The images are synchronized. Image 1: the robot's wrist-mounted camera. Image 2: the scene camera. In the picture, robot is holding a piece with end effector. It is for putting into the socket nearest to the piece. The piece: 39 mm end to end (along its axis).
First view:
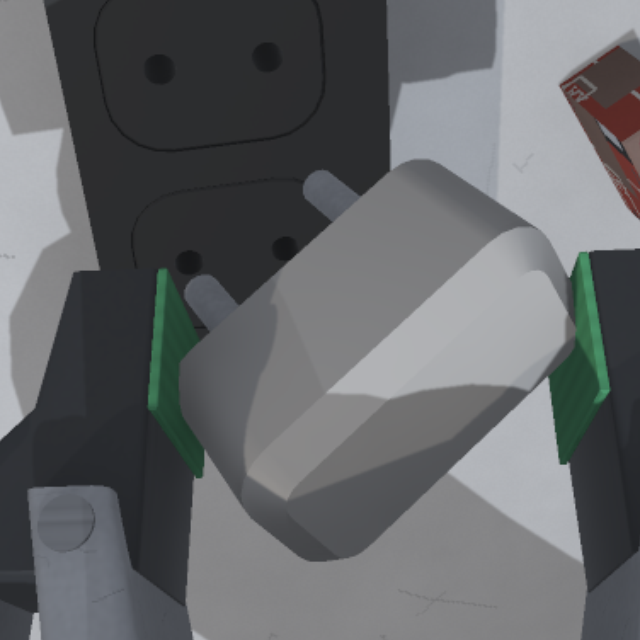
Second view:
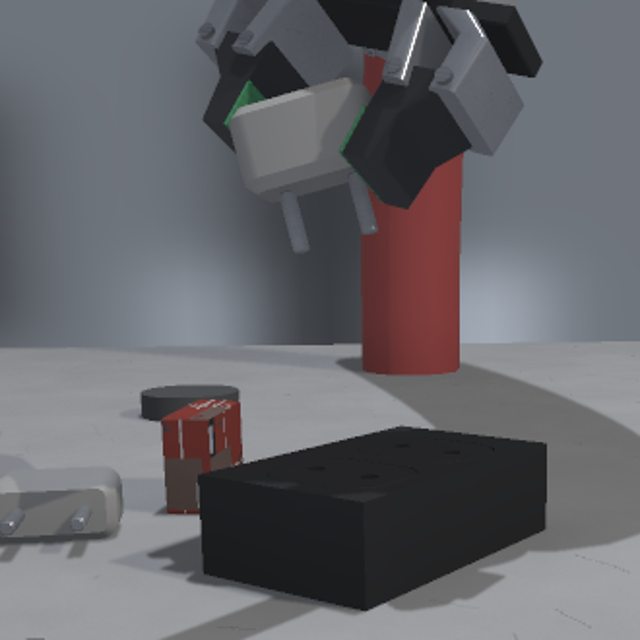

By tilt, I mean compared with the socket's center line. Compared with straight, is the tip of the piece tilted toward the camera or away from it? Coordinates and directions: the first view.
The tip is tilted 4° toward the camera.

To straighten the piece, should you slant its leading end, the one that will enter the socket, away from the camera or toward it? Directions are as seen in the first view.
away

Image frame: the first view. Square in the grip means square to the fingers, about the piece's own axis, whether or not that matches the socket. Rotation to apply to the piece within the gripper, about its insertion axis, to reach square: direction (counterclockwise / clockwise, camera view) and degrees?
clockwise, 28°

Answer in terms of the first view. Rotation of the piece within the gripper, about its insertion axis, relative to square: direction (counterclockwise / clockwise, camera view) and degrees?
counterclockwise, 28°

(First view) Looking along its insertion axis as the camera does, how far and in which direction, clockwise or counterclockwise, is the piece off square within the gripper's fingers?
It's 28° counterclockwise off square in the fingers.

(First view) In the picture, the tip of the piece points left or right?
left

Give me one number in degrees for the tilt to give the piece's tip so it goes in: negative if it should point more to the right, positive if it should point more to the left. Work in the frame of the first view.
-18°

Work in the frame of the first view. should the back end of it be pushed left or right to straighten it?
left

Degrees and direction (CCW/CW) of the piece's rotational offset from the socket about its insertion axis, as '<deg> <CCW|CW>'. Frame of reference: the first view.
29 CCW

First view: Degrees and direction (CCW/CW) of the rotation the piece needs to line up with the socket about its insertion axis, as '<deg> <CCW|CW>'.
29 CW
